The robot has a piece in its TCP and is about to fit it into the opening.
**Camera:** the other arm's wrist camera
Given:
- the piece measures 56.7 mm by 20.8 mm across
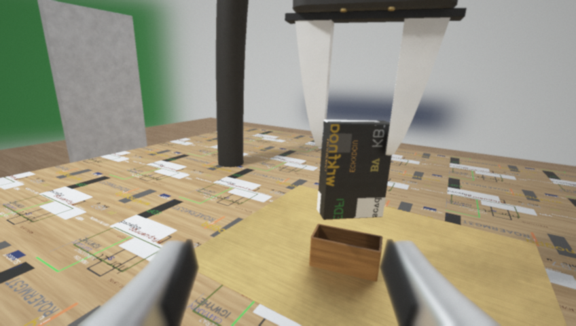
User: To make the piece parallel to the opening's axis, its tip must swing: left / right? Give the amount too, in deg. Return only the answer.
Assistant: 0°
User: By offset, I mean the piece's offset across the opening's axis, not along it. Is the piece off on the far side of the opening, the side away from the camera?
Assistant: No
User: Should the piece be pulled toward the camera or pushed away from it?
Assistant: pushed
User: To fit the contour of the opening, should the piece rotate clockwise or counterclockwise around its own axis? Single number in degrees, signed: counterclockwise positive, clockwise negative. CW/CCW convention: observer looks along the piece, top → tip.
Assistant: -29
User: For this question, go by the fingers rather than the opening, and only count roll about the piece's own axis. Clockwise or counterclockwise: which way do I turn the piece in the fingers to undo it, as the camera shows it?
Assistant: clockwise
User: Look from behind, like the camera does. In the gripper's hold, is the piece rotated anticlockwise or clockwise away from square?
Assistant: It's rotated anticlockwise by 29 degrees.
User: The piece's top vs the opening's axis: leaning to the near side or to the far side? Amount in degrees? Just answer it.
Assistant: Far side, 1°
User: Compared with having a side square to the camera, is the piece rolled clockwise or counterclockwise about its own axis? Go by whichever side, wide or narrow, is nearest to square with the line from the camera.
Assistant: Counterclockwise
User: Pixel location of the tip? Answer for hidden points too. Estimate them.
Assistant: x=349, y=213
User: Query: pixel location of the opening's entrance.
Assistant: x=347, y=236
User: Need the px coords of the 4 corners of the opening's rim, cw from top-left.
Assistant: x=319, y=224, x=380, y=236, x=379, y=250, x=313, y=237
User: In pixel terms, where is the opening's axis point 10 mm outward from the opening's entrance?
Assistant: x=347, y=227
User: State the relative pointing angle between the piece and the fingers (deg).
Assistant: 1°
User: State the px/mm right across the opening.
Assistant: 1.0
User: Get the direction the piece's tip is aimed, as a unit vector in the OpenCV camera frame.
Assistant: [-0.04, 0.96, 0.29]
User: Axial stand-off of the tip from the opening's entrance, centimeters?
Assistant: 2.76 cm
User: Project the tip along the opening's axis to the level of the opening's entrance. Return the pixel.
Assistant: x=346, y=239
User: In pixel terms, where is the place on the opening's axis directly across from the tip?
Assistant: x=349, y=211
